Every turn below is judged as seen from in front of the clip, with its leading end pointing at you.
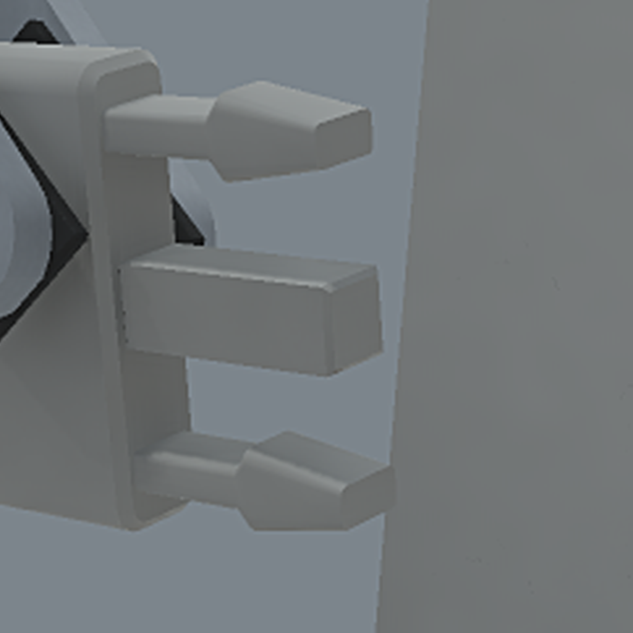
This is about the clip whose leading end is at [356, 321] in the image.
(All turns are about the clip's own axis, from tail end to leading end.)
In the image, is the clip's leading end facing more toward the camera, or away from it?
toward
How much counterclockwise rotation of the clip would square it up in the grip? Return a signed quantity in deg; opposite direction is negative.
-15
